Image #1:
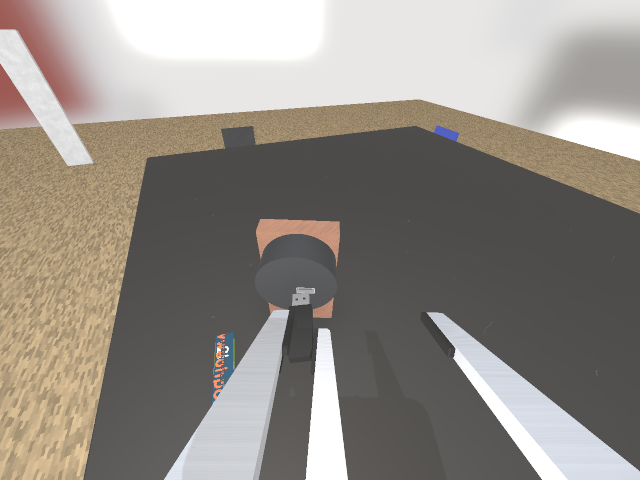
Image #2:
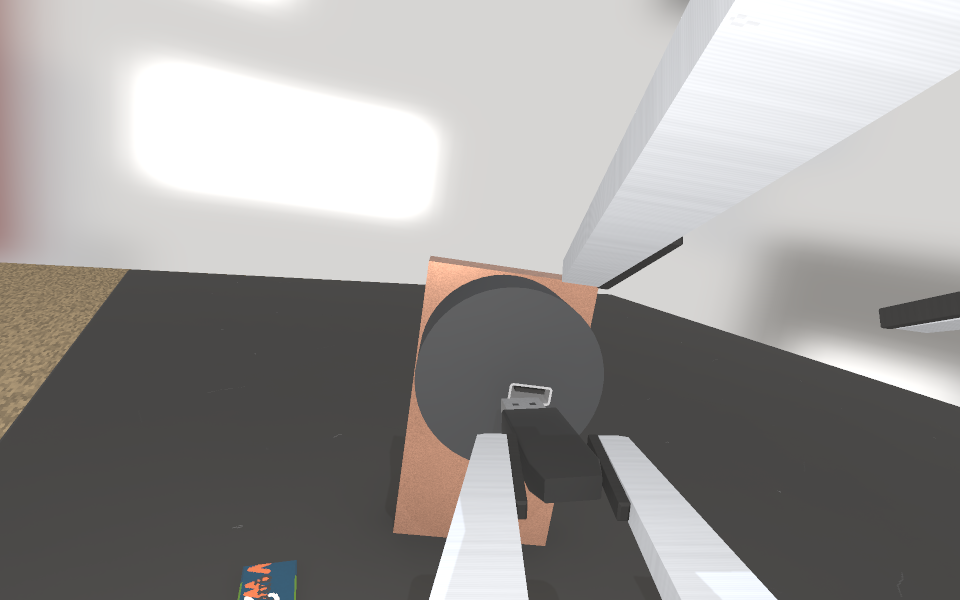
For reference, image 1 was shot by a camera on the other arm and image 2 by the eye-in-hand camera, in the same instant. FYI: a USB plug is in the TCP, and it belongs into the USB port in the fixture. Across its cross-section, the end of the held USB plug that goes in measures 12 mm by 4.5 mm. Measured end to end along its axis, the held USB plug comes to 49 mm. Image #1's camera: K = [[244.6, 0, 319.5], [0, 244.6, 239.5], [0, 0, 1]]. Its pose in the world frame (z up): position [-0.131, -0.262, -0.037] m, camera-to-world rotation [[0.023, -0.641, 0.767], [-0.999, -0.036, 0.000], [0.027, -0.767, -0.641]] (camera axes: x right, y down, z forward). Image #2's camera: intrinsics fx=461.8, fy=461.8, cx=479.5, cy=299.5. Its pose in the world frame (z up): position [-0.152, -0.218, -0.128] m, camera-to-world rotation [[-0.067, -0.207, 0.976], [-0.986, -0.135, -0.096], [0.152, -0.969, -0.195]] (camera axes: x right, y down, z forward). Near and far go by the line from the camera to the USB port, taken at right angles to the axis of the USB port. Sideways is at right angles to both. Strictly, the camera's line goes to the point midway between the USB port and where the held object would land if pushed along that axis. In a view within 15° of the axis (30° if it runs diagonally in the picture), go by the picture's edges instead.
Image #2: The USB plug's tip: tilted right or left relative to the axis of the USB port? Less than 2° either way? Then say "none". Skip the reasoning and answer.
left

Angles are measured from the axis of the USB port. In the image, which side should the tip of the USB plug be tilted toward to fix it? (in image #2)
Right

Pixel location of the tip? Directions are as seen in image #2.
(519, 404)

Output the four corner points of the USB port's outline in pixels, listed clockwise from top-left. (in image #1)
(297, 288), (313, 288), (313, 292), (297, 292)

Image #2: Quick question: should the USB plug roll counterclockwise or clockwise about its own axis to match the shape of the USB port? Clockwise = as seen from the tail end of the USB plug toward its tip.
clockwise

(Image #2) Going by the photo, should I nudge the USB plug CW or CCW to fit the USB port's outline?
Nudge it 7.4° CW.

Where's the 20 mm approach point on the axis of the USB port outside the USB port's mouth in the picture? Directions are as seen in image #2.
(542, 423)

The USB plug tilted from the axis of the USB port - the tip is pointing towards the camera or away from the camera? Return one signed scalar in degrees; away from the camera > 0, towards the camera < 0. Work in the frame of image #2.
1.8

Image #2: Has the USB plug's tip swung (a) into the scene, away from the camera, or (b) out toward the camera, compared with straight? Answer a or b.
a

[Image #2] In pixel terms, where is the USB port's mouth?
(530, 394)

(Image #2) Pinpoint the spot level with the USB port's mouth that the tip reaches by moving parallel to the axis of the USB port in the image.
(518, 401)

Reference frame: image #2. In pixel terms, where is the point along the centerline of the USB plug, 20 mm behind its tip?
(536, 431)

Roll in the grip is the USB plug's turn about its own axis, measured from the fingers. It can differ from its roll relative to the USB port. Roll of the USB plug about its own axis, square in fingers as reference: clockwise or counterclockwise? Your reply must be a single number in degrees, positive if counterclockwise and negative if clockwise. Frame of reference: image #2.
0.4

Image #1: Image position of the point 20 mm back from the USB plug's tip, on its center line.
(300, 317)

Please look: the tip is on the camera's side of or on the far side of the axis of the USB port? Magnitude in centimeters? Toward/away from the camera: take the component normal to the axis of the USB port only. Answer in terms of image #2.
0.1 cm to the far side

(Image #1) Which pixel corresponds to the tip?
(301, 295)

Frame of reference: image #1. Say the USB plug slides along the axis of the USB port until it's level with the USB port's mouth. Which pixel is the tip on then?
(301, 292)

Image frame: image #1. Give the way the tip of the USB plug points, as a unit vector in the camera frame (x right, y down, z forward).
[-0.05, -0.58, 0.81]

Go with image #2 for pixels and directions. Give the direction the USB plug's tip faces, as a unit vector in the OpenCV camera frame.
[-0.15, -0.14, 0.98]

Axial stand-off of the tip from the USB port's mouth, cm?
0.2 cm

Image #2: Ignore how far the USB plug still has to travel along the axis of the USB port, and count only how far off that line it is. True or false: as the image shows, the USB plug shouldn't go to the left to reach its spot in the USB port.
True

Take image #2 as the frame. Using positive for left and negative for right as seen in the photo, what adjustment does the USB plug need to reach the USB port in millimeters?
-4 mm

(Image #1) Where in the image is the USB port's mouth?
(305, 290)
